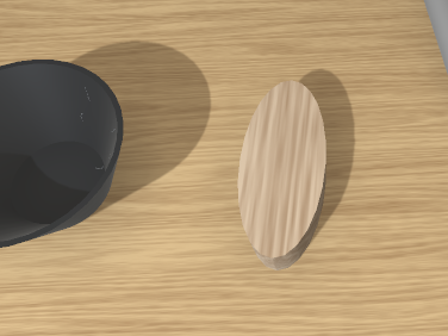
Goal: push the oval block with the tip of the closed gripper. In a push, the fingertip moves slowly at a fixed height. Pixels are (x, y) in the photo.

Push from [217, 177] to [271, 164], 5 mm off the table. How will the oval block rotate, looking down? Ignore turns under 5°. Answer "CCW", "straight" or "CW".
CW
